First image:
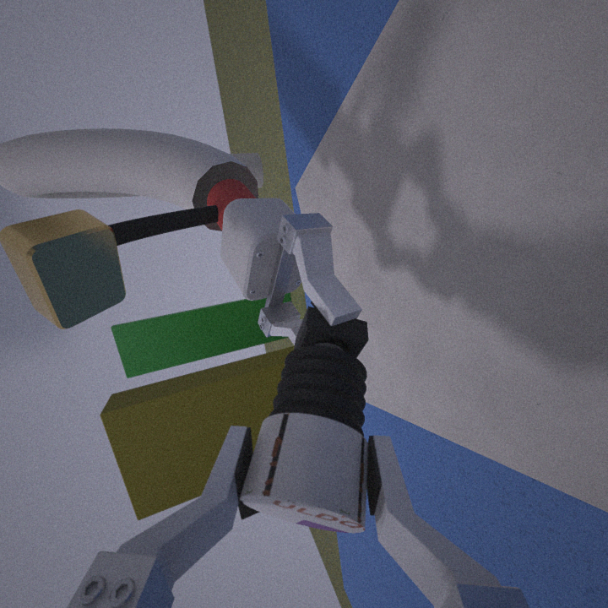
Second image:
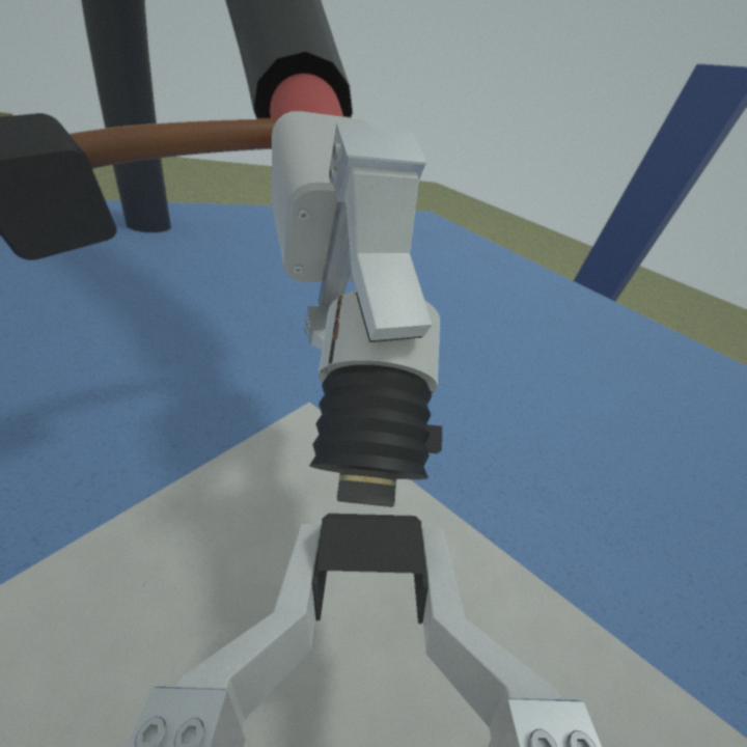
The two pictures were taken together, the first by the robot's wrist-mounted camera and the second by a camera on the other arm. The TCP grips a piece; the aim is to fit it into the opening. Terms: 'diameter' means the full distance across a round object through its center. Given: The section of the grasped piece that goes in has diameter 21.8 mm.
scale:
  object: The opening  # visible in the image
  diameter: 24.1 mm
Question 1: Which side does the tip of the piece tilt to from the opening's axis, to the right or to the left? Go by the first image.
Right
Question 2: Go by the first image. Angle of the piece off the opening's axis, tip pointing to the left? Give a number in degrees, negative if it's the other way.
-6
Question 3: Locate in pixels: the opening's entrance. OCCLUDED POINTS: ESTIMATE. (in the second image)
(370, 516)
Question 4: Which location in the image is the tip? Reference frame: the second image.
(365, 504)
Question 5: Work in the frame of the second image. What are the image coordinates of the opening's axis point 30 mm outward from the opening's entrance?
(372, 438)
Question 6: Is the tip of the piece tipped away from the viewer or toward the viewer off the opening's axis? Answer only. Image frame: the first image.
Toward
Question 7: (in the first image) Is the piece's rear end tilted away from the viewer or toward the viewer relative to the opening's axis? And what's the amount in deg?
Away, 3 deg
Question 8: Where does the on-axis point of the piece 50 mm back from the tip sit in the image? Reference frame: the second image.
(377, 378)
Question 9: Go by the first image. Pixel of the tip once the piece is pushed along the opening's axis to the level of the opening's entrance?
(327, 348)
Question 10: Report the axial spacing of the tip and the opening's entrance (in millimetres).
4.1 mm
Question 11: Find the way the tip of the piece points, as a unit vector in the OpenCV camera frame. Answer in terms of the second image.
[-0.10, 0.94, -0.34]
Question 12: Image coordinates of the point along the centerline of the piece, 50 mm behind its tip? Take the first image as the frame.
(312, 443)
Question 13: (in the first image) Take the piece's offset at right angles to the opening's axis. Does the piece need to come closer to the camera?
No.
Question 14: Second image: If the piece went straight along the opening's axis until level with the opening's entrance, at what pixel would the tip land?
(364, 516)
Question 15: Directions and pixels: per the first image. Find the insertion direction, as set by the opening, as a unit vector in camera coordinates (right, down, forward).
[0.10, -0.68, 0.73]
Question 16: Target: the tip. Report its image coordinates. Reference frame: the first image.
(327, 354)
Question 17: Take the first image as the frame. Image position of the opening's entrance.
(331, 351)
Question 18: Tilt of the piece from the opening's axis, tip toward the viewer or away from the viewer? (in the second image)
Away
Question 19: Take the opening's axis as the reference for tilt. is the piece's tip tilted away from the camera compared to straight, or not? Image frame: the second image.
yes
